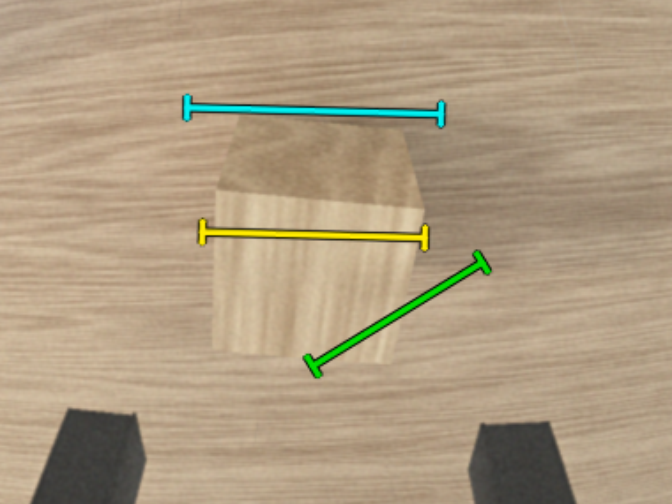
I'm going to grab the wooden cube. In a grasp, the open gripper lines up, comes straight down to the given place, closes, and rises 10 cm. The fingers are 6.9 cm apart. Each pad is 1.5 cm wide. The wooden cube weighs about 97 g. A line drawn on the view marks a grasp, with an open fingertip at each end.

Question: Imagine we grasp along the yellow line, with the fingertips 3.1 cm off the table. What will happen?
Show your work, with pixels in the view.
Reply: Open fingertips: (202, 231) and (424, 237)
Way in: clear.
The fingers overlap it by 2.4 cm from their tips.
Width at the pads: 5.5 cm
Once gripped, the pads press on it about 5° from head-on.
Weight: about 97 g
Center of mass: (312, 235), 0.2 cm horizontally from the middle of where it's gripped
The pads can hold that.
Answer: It's held firmly, and lifts cleanly.
